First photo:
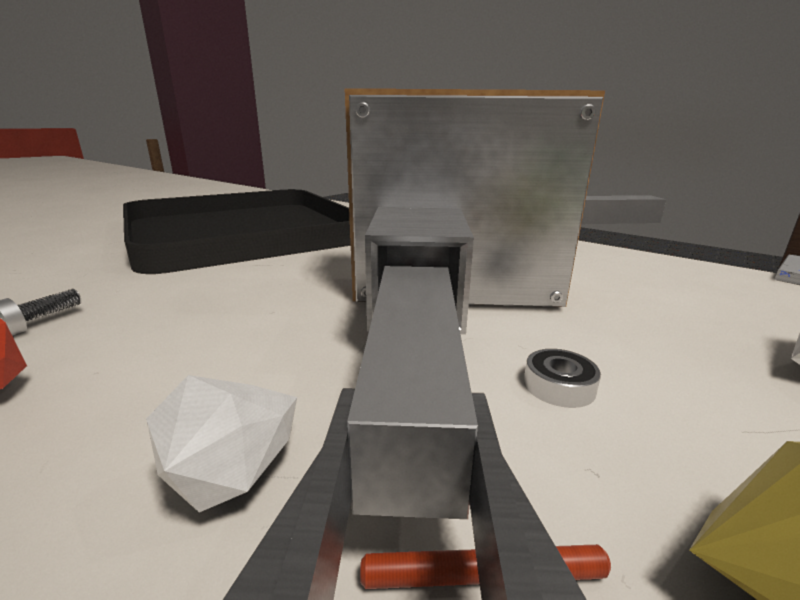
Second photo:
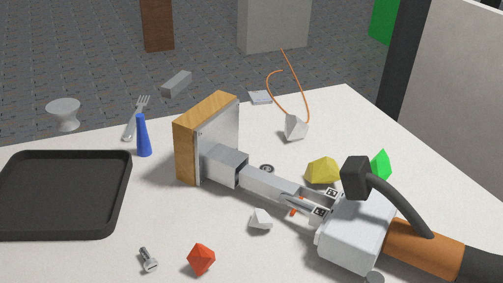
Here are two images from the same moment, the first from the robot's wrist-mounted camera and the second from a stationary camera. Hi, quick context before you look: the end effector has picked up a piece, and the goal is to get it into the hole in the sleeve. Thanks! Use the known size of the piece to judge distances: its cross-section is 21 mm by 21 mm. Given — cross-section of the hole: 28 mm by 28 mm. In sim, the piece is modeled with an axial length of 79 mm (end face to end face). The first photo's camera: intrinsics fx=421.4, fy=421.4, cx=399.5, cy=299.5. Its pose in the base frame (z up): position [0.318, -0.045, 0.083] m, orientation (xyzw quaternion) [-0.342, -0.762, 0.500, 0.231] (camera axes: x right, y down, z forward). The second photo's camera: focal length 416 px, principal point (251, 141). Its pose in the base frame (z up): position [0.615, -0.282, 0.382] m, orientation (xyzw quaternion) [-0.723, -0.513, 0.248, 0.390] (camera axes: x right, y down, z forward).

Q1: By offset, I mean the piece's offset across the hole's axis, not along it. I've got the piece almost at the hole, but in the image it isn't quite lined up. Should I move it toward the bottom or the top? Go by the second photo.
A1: top

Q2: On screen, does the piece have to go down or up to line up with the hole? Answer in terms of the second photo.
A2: Up

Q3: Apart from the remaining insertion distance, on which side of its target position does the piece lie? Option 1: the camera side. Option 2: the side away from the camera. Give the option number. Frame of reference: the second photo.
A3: 2

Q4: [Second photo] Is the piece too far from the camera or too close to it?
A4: Too far from the camera, by 1.2 mm.

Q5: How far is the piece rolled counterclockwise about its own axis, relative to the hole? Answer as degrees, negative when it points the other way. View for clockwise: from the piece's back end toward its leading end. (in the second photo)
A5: 0

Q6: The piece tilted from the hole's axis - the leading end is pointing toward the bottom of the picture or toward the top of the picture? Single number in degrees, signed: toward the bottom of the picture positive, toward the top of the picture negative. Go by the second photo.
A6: 0

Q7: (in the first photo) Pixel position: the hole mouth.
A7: (417, 287)

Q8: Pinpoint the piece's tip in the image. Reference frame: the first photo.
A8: (415, 295)

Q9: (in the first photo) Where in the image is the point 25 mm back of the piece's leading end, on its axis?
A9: (414, 328)

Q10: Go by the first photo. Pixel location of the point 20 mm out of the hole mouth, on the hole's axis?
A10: (417, 311)

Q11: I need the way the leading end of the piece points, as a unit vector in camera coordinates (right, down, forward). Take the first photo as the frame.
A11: [0.04, -0.39, 0.92]

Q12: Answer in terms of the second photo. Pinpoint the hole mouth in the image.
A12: (241, 171)

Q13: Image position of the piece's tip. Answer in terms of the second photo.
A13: (242, 174)

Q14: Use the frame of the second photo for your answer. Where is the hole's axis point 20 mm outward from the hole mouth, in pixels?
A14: (254, 177)

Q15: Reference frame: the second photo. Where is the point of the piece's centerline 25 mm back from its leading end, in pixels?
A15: (258, 180)

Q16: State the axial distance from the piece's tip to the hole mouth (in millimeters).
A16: 1.9

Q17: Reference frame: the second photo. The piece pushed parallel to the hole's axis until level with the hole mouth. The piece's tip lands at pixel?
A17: (241, 173)

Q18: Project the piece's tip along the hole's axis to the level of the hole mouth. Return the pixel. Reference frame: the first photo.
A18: (415, 293)
